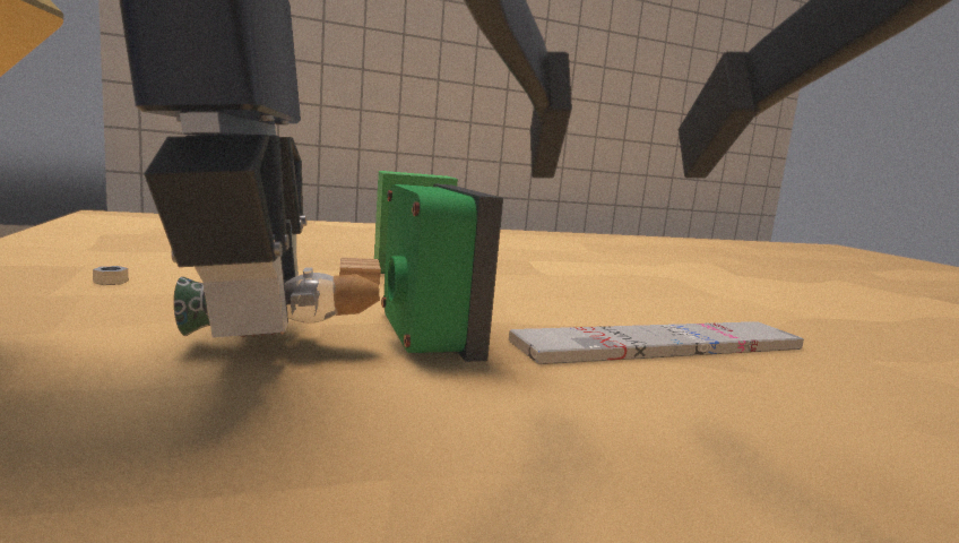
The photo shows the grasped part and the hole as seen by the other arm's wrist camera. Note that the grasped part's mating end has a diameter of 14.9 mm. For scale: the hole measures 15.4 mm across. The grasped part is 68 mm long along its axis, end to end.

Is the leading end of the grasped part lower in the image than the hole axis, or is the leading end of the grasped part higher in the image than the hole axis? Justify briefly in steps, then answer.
Leading end at (379,292), hole at (391,280)
Gap along the axis ≈ 5.8 mm
Pushed straight in, it lands at (394,292)
Its miss has a component of 12.6 px toward the bottom of the picture
Scale that way ≈ 2.58 px/mm
Offset = 12.6 / 2.58 = 4.9 mm
So: Lower
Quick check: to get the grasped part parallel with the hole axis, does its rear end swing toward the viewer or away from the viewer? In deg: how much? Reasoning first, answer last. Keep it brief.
If it were straight, the grasped part would be seen about 81° from end-on
It's seen about 90° from end-on
Its rear end leans 90 - 81 = 9° away from the viewer, so its leading end points toward the viewer
So: Toward, 9 degrees
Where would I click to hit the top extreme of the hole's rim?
(391,260)
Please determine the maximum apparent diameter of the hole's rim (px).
39 px
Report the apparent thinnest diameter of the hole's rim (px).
7 px
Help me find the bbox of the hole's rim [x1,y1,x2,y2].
[387, 260, 394, 299]
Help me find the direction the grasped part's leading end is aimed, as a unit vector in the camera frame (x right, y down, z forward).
[0.98, -0.06, 0.18]
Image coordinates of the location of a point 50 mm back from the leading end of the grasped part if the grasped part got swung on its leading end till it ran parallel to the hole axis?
(235,291)
